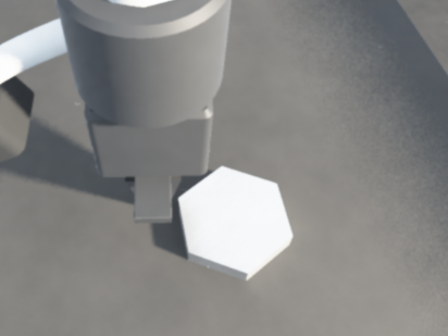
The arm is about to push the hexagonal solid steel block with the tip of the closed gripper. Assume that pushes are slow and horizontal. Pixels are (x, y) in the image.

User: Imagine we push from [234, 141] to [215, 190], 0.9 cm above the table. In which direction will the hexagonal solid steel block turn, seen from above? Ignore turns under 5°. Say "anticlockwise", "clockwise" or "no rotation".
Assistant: anticlockwise
